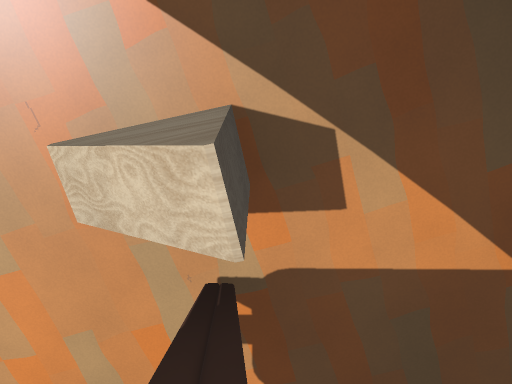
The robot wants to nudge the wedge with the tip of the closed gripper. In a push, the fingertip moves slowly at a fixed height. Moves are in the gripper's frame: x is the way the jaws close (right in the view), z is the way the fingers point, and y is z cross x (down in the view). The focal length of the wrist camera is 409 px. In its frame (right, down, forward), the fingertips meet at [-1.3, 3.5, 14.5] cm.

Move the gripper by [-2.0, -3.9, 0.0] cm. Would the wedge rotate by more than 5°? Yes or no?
Yes
